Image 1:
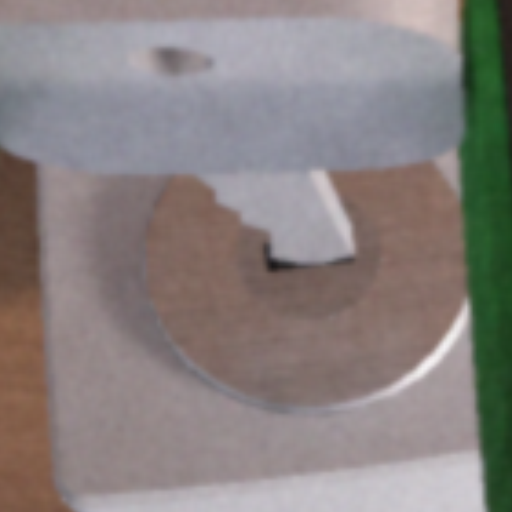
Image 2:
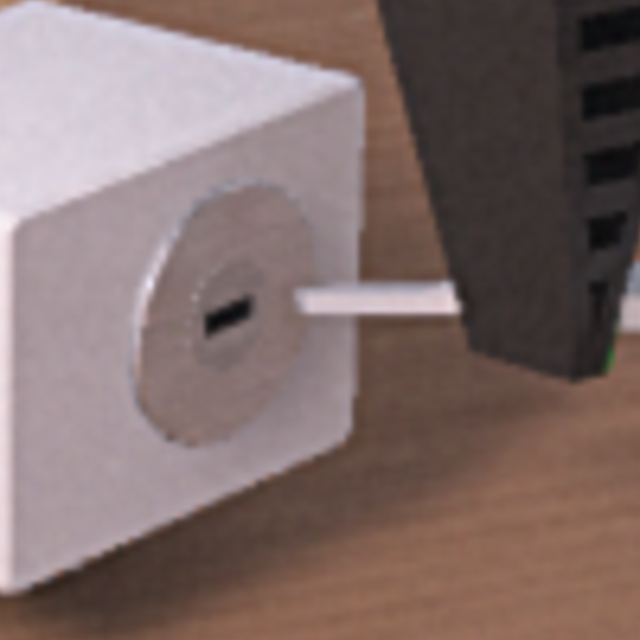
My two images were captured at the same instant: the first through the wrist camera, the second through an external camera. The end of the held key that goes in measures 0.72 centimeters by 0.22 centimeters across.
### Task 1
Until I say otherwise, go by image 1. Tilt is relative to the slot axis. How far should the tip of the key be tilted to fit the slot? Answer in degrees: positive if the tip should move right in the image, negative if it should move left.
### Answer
-6°
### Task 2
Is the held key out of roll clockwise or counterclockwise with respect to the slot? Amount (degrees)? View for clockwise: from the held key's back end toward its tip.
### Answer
Clockwise, 7°
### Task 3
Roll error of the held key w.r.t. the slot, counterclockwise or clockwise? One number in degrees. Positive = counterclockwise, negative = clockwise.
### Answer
-7
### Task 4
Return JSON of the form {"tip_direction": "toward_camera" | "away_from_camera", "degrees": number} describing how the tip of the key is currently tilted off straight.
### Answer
{"tip_direction": "away_from_camera", "degrees": 12}
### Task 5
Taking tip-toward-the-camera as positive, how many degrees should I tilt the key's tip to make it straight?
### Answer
12 degrees
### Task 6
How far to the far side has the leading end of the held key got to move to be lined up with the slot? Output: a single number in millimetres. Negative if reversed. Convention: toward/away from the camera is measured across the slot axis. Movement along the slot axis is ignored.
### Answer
4.4
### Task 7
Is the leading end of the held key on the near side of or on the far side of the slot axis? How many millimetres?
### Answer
Near side, 4.4 mm
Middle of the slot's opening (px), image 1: [308, 253]
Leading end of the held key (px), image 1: [311, 249]
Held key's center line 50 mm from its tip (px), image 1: [188, 57]
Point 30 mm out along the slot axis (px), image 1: [292, 88]
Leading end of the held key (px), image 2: [301, 300]
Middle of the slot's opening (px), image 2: [228, 315]
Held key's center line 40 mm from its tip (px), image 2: [618, 294]
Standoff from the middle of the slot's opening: 10.6 mm
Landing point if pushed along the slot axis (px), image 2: [228, 279]
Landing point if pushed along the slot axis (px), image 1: [316, 296]
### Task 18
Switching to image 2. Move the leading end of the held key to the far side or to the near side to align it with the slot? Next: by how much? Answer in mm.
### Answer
Far side, 2.1 mm
